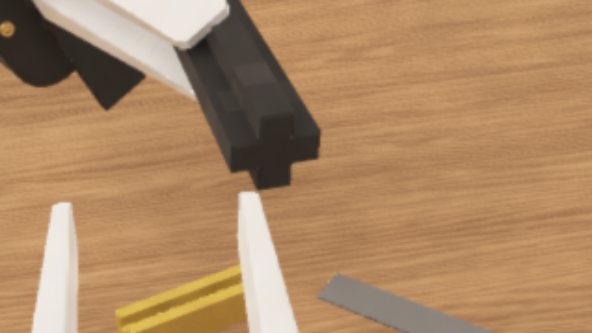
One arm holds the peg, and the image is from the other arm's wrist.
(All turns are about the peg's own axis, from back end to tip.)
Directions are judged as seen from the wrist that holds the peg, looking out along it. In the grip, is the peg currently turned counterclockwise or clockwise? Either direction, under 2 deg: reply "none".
counterclockwise
